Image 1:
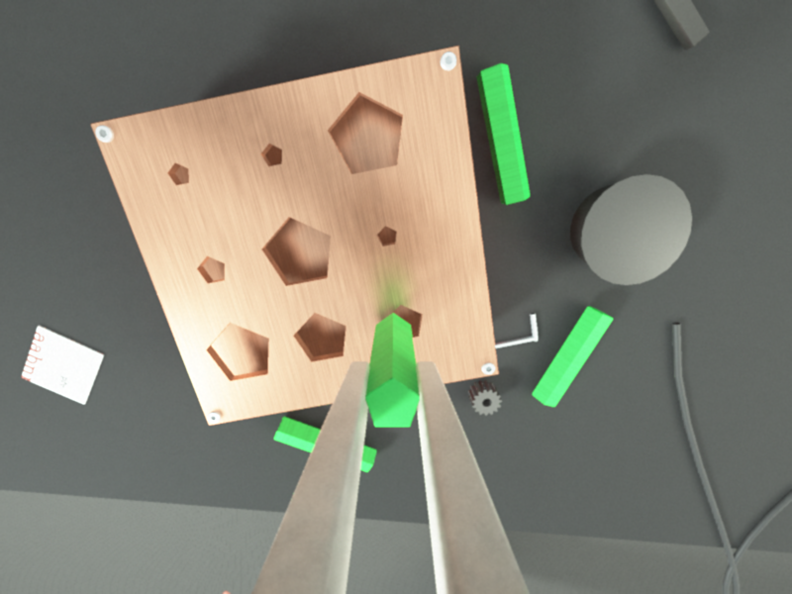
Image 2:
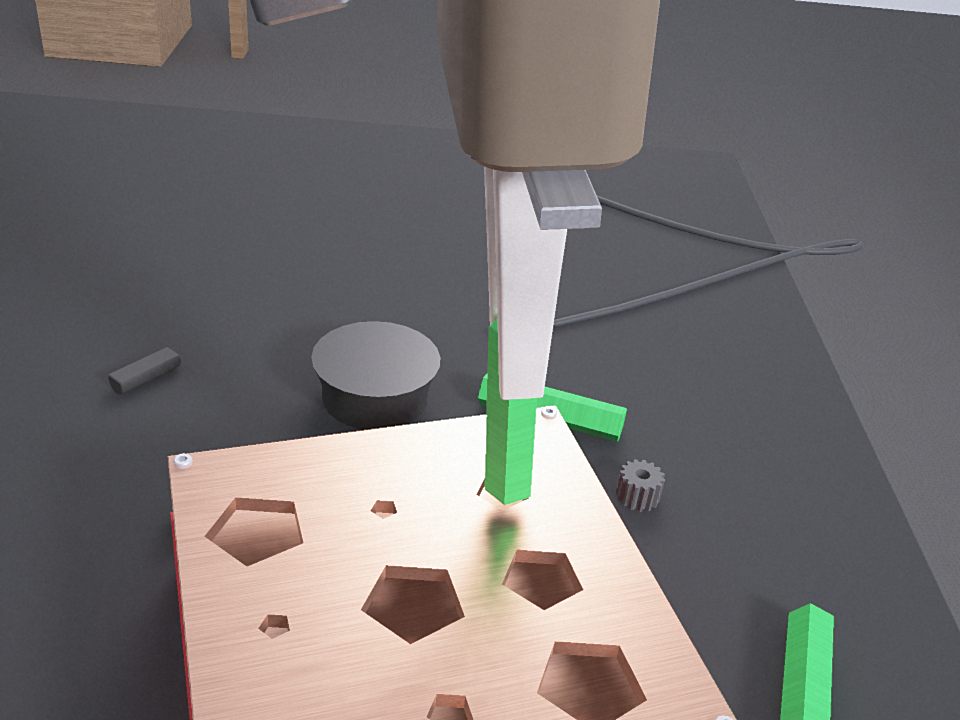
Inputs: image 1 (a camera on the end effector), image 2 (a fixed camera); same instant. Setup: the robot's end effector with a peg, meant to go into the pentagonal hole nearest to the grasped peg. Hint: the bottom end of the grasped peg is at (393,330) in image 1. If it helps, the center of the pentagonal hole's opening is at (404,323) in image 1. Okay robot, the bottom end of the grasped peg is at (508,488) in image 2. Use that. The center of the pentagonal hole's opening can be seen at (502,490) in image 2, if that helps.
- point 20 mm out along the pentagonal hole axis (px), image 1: (406,338)
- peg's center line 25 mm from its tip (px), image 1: (393,347)
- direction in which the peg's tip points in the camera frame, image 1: [0.00, -0.22, 0.98]
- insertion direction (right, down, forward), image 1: [-0.02, -0.29, 0.96]
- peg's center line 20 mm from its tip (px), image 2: (510,449)
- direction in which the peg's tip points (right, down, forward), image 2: [-0.02, 0.80, 0.61]
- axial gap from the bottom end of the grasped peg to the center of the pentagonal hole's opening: 6.8 mm
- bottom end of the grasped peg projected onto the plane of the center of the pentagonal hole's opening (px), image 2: (507,501)
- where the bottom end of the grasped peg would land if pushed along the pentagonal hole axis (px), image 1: (393,325)
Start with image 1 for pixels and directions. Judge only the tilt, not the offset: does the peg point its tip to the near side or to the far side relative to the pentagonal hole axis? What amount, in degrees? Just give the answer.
4.2° to the far side
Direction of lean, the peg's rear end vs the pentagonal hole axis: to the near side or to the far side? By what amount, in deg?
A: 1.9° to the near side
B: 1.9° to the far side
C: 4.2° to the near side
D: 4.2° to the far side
C
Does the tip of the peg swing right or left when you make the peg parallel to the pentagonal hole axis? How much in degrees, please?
0.5° left
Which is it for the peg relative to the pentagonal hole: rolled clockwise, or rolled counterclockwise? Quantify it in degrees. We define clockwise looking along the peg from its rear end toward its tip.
10.9° clockwise
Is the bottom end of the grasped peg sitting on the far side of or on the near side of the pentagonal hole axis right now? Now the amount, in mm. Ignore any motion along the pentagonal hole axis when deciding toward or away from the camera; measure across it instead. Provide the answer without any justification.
0.6 mm to the far side
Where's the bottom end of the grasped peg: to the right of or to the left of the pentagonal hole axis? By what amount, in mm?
6.1 mm left
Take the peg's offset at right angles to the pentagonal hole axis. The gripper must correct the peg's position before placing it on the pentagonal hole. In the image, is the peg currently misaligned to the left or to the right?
To the left
